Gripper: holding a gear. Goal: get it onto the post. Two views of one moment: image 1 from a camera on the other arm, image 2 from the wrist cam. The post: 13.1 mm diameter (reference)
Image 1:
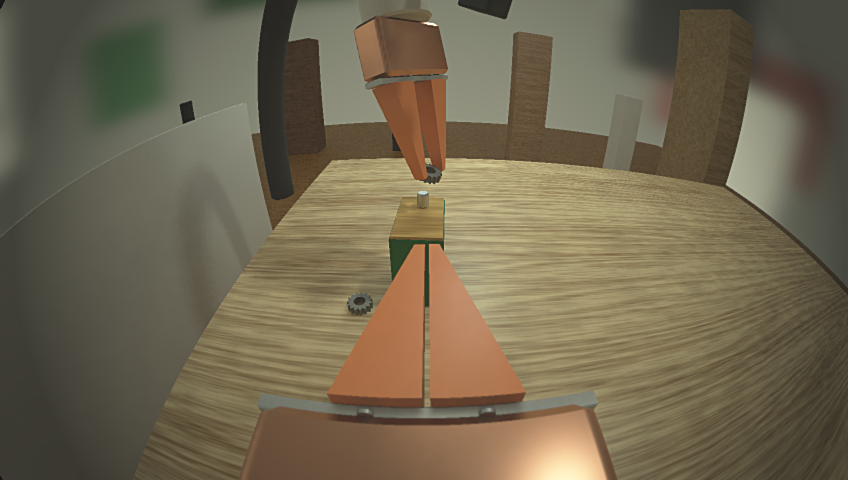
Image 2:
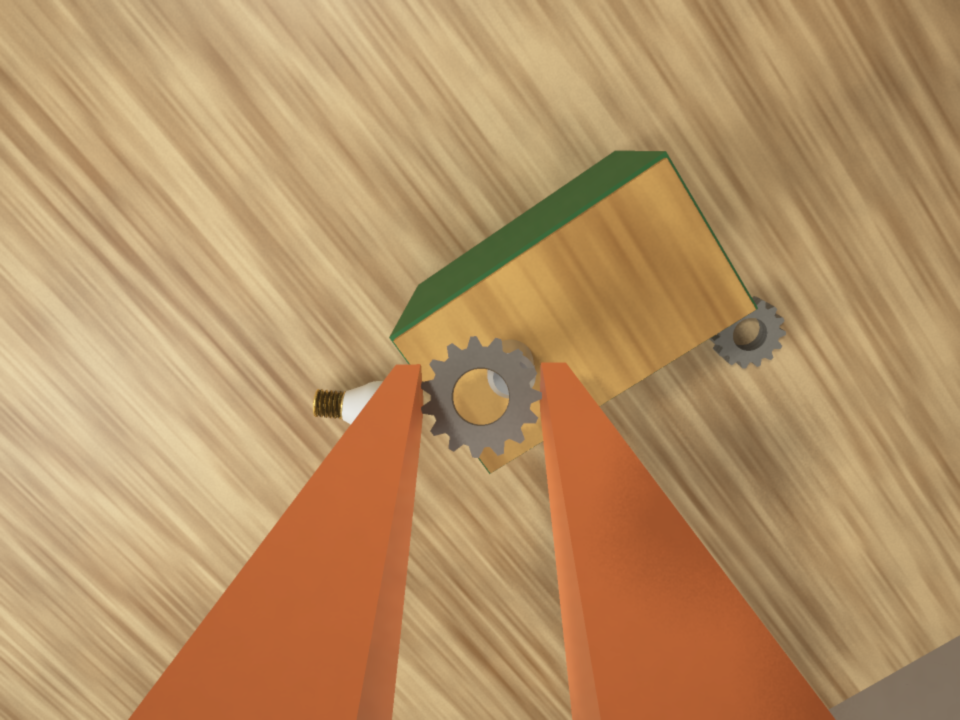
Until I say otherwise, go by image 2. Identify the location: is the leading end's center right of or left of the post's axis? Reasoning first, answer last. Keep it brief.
Leading end at (481,396), post at (511,377)
Gap along the axis ≈ 16.5 mm
Pushed straight on, it lands at (482,376)
Its miss has a component of 29.6 px left
Scale that way ≈ 3.73 px/mm
Offset = 29.6 / 3.73 = 7.9 mm
Answer: left

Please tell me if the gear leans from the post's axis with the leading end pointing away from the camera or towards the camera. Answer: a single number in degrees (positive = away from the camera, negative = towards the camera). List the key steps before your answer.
Leading end at (481,396)
10 mm back along its center line: (480,396)
If it were straight, that would be at (480,410)
The difference has a component of 13.2 px towards the camera
At about 4.06 px/mm, that's 13.2 / 4.06 = 3.3 mm
Its back end leans asin(3.3 / 10) = 19° that way, so its leading end points away from the camera
Answer: +19

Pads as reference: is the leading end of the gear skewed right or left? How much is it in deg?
0°
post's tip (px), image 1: (422,192)
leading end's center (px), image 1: (427,176)
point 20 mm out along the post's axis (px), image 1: (422,175)
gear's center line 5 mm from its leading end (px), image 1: (428,173)
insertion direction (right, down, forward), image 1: [-0.01, 0.84, 0.54]
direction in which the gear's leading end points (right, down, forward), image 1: [-0.26, 0.68, 0.68]
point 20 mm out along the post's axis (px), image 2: (513,402)
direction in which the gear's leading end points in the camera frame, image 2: [0.00, 0.05, 1.00]
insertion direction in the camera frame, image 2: [0.01, -0.28, 0.96]
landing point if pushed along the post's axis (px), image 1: (427,190)

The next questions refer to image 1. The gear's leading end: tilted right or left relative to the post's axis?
left

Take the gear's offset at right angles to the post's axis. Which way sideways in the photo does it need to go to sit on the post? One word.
left

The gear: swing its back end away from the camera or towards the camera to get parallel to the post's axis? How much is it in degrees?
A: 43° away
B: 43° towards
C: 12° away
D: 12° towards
C

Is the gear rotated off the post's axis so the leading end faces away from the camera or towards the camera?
away
